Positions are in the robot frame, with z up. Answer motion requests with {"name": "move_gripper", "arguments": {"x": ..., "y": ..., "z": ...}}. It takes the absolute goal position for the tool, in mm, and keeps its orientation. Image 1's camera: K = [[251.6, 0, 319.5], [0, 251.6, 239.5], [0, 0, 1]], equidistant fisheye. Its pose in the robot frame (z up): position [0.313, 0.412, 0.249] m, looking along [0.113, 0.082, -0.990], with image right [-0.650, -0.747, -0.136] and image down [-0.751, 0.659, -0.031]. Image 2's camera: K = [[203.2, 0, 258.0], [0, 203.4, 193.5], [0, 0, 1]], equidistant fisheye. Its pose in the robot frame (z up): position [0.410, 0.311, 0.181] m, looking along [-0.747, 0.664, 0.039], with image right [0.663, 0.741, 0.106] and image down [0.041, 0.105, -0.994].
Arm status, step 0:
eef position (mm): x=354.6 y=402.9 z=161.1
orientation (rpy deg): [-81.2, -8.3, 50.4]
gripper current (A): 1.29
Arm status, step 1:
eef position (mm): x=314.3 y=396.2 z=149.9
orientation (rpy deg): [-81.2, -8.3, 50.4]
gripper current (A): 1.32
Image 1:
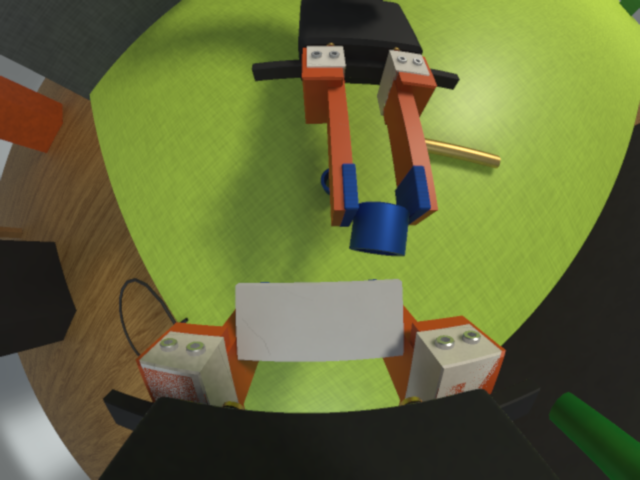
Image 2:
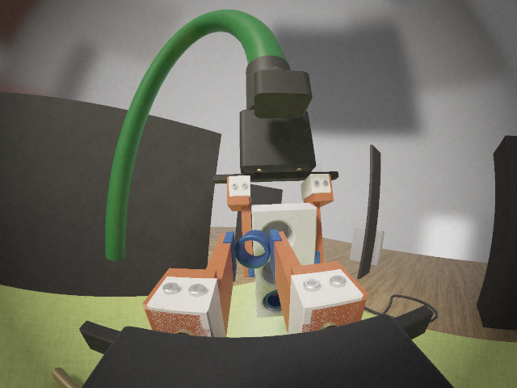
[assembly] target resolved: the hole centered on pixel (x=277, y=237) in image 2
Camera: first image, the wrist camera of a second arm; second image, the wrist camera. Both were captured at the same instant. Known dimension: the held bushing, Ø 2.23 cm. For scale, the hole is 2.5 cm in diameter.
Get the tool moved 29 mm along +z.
{"name": "move_gripper", "arguments": {"x": 314.3, "y": 396.2, "z": 178.9}}

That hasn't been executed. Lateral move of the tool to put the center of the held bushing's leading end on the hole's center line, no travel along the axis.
{"name": "move_gripper", "arguments": {"x": 324.8, "y": 408.8, "z": 152.9}}
